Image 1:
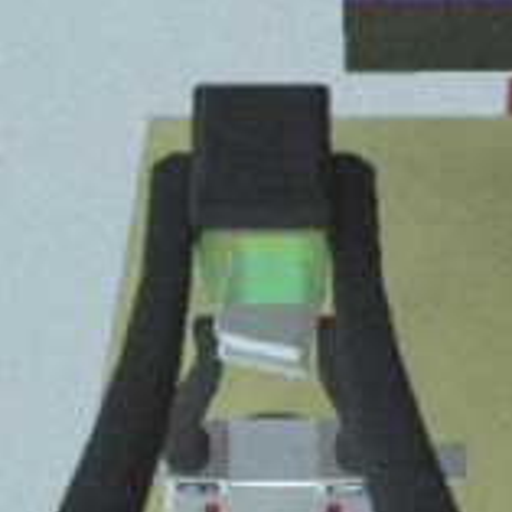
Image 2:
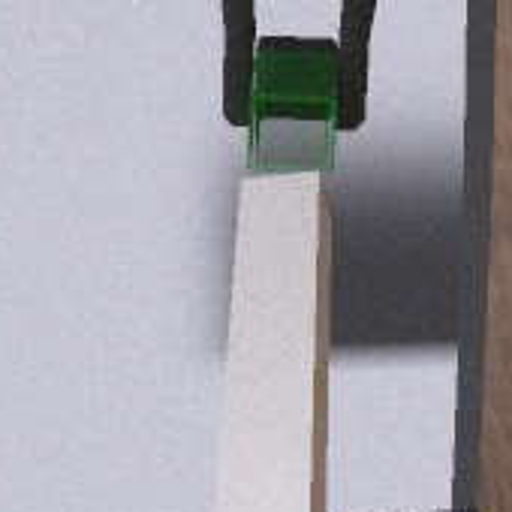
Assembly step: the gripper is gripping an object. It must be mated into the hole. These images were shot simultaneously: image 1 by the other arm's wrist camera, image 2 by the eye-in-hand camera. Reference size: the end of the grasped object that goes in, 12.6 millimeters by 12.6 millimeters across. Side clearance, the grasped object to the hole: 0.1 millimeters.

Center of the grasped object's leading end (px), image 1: (265,298)
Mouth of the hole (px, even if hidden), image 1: (264,247)
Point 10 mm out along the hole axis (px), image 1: (265,277)
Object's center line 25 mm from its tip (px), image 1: (267,308)
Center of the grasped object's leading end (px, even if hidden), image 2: (287,199)
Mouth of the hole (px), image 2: (292,134)
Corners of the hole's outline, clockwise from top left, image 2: (256,100), (330,103), (326,167), (255,164)
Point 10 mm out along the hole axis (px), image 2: (290,159)
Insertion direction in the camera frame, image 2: [0.02, -0.66, 0.75]
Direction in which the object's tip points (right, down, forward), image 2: [0.03, -0.85, 0.52]
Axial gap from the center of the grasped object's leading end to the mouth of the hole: 21 mm
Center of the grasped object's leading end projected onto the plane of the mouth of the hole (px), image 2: (290,141)
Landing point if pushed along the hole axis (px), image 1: (262,237)

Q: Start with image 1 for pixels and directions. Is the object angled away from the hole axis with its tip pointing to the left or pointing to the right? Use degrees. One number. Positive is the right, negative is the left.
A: -0.8

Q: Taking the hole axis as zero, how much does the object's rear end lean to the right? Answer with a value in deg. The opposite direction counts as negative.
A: +0.8

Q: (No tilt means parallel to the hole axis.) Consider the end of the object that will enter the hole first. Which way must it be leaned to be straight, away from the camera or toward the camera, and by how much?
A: Away from the camera, 17.6°

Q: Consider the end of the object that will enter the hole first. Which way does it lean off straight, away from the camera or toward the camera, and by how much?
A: Toward the camera, 17.6°

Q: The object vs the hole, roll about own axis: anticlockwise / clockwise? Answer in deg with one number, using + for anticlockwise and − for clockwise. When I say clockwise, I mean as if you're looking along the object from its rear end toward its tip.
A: +11.7

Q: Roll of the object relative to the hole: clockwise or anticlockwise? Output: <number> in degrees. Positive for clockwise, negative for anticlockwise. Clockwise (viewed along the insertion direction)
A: -11.7

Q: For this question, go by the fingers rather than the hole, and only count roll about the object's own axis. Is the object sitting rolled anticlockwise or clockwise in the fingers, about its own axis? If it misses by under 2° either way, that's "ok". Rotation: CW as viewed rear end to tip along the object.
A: Anticlockwise

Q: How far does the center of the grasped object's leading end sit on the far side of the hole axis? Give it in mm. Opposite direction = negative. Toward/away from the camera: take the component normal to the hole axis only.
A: +2

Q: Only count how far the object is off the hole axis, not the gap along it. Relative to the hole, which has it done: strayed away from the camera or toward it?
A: away

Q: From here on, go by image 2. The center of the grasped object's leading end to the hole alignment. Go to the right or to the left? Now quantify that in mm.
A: 0 mm
